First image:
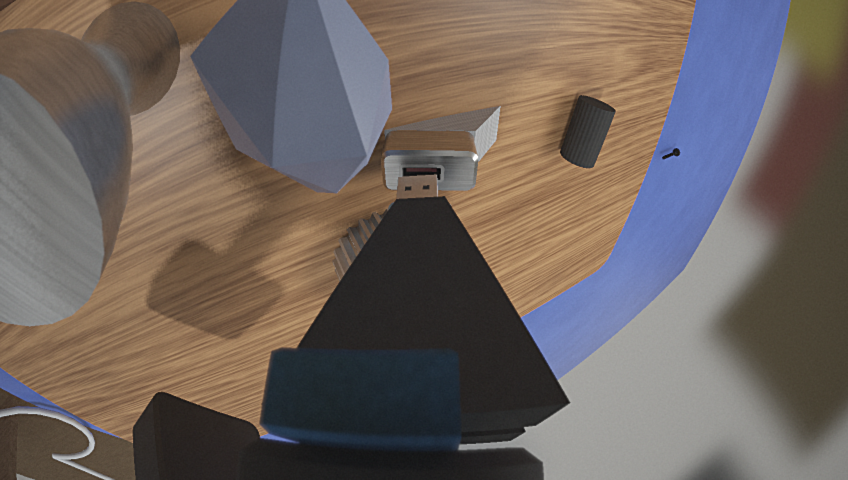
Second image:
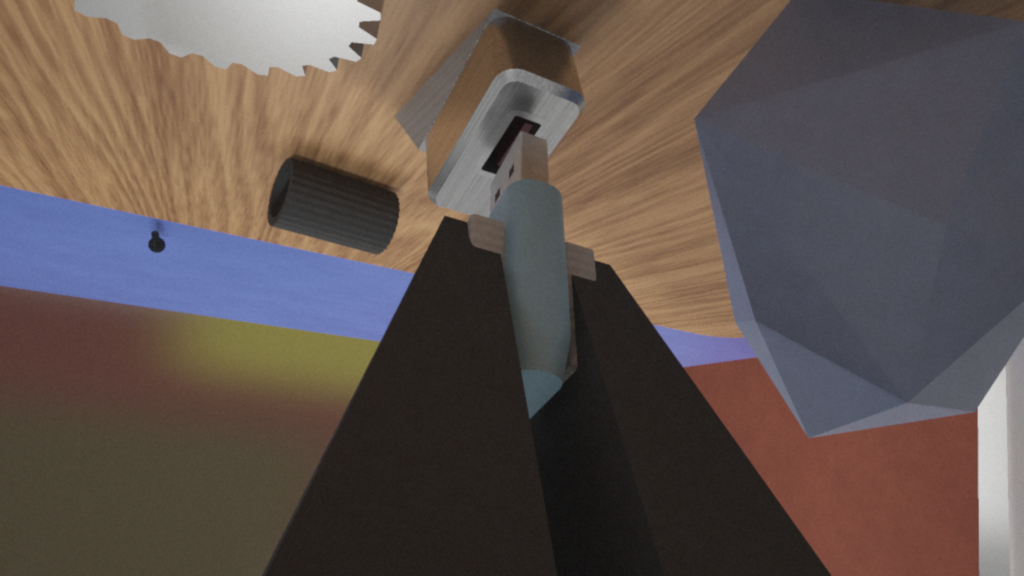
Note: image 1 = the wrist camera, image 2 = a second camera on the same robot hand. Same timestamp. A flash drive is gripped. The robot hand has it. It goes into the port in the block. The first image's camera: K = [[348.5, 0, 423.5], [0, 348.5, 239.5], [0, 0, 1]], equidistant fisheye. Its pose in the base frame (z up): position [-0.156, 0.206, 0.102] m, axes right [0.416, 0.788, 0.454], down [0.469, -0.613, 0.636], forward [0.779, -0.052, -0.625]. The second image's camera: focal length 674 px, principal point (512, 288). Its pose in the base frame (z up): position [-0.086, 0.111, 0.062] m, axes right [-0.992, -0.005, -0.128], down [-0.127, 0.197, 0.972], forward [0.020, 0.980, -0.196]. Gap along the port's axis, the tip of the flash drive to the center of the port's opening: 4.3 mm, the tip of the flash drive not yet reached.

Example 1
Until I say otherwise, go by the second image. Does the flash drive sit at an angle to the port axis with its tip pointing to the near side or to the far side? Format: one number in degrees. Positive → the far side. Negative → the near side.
3
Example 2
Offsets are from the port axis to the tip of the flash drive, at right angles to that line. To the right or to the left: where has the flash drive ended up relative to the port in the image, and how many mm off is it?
To the right, 0.8 mm
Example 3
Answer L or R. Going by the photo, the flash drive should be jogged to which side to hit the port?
L
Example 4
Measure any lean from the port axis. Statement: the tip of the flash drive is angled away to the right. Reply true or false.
true
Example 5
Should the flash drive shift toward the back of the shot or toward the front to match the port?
Toward the back
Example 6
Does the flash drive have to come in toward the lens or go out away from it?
out
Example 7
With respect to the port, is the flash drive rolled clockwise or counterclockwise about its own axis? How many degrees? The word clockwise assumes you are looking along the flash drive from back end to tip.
Counterclockwise, 4°
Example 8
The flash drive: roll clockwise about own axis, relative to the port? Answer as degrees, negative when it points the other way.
-4
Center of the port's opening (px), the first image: (421, 173)
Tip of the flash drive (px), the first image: (417, 180)
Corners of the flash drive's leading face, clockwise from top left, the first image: (397, 176), (436, 174), (437, 184), (399, 187)
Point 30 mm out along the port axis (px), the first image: (418, 240)
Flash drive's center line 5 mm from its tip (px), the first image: (417, 191)
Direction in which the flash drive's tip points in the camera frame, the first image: [0.00, -0.79, 0.62]
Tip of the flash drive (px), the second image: (517, 162)
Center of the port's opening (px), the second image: (510, 147)
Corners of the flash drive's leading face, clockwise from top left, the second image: (520, 129), (547, 139), (515, 192), (490, 184)
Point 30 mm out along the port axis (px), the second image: (534, 299)
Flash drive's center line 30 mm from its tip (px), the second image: (519, 319)
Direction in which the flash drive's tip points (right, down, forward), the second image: [0.00, -0.79, 0.62]
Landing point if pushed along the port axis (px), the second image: (514, 143)
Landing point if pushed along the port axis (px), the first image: (418, 172)
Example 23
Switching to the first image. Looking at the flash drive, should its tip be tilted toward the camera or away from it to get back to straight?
away
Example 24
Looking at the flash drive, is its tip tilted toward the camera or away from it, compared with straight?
toward
